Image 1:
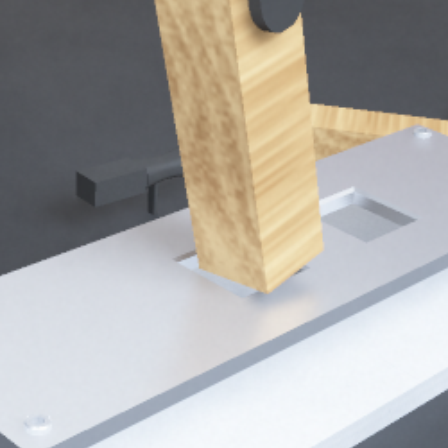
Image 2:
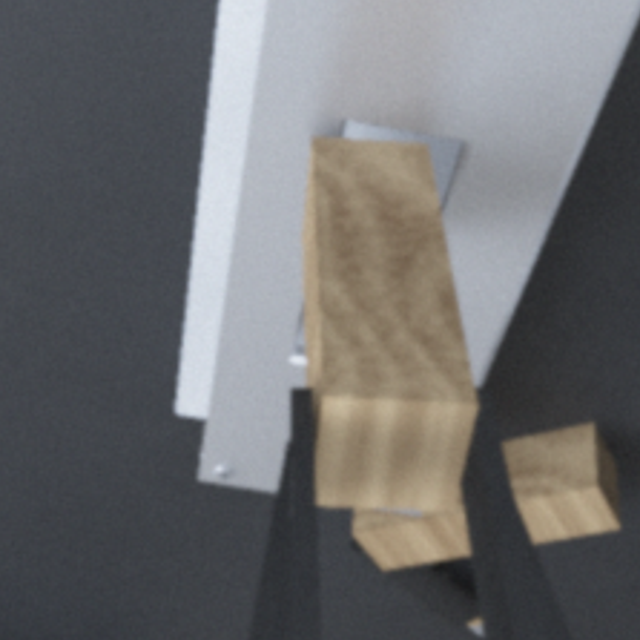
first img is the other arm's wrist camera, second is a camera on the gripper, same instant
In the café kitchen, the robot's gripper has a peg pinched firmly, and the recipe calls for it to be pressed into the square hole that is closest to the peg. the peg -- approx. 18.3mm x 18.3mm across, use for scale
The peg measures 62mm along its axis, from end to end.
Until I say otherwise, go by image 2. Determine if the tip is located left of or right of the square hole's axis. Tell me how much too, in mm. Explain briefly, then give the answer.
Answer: Tip at [363, 190], square hole at [393, 180]
Gap along the axis ≈ 2.8 mm
Pushed straight in, it lands at [364, 178]
Its miss has a component of 29.7 px left
Scale that way ≈ 6.19 px/mm
Offset = 29.7 / 6.19 = 4.8 mm
=> Left, 4.8 mm
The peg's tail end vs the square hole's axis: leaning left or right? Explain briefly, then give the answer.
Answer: Tip at [363, 190]
50 mm back along its center line: [384, 394]
If it were straight, that would be at [339, 439]
The difference has a component of 40.9 px right
At about 7.58 px/mm, that's 40.9 / 7.58 = 5.4 mm
Its tail end leans asin(5.4 / 50) = 6° that way, so its tip points left
=> Right
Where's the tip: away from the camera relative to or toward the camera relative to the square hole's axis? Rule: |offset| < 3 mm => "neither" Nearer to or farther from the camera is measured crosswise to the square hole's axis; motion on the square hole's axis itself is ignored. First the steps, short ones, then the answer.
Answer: Image 2: tip at [363, 190], square hole at [393, 180]
Image 1: tip at [261, 259], square hole at [241, 263]
Let g be the gap along the axis, d the offset away from image 2's camera, and s the offset to the right in image 2
s ≈ -4.8 mm
In image 2 it looks 1.9 mm out along the axis: 0.66 g + 0.75 d + 0.01 s = 1.9
In image 1 it looks 1.2 mm out along the axis: 0.88 g + 0.39 d + 0.27 s = 1.2
Solving: g = 2.8 mm, d = 0.2 mm
=> neither
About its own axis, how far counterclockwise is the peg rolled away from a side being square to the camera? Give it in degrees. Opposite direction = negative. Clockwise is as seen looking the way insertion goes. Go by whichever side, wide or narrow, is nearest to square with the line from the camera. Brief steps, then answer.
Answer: Across its tip, its midline runs from [306, 187] to [419, 193]
Square to the camera, that would run from [306, 197] to [420, 183]
So it's rolled about 12° clockwise
=> -12
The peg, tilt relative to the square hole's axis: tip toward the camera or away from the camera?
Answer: Away
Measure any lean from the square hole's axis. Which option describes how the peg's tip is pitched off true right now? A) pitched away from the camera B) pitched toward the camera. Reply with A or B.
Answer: A
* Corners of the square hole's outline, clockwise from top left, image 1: [177, 259], [240, 234], [305, 267], [242, 295]
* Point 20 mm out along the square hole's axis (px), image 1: [249, 175]
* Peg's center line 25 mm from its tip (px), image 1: [247, 151]
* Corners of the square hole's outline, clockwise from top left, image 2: [346, 124], [466, 145], [437, 231], [326, 212]
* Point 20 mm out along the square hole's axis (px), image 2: [387, 268]
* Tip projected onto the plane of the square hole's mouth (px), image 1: [260, 270]
